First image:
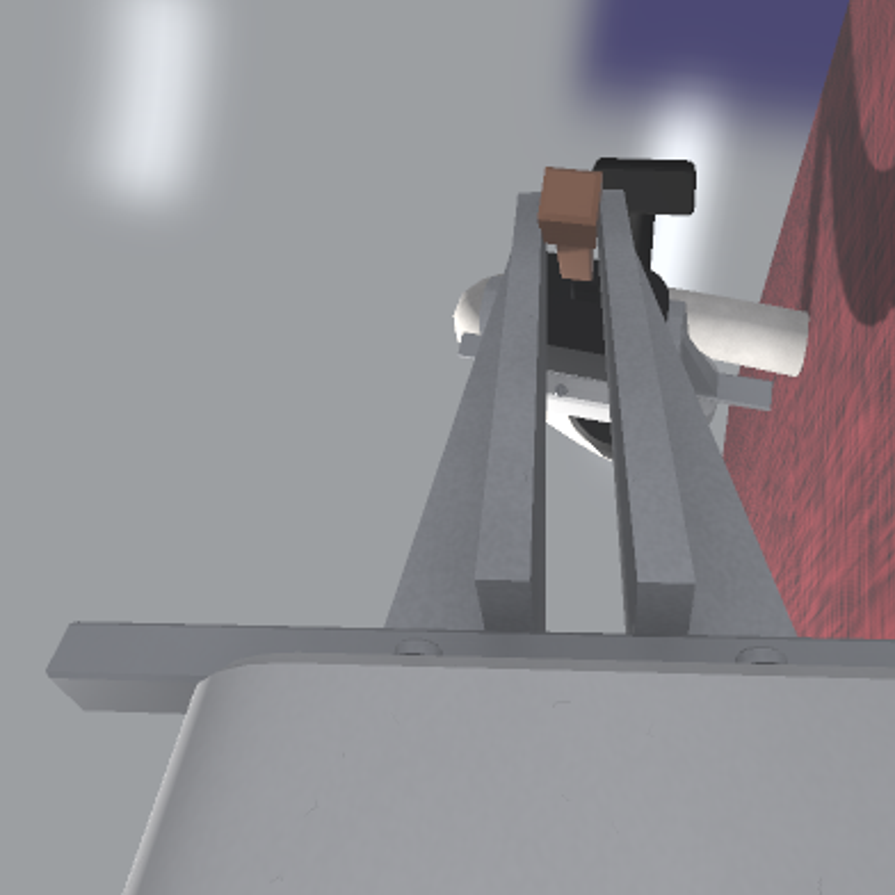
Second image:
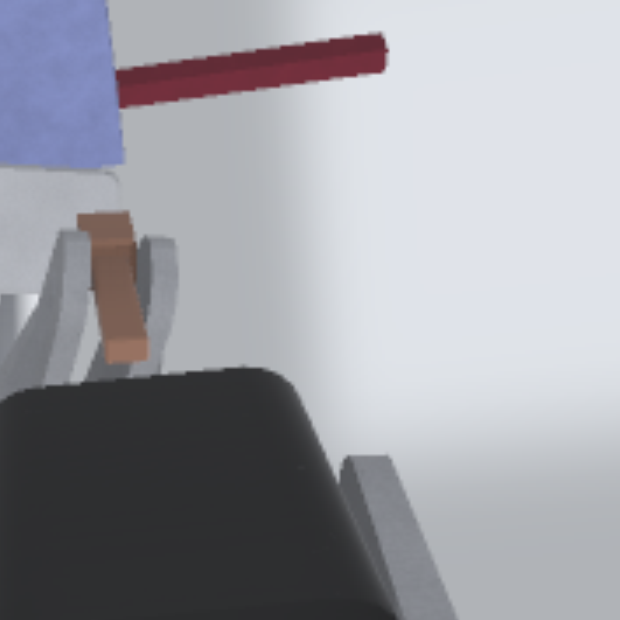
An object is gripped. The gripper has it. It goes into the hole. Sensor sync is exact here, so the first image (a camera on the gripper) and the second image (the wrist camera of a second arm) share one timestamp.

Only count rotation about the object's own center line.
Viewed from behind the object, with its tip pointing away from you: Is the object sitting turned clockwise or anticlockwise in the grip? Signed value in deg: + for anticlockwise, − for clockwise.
-9.1
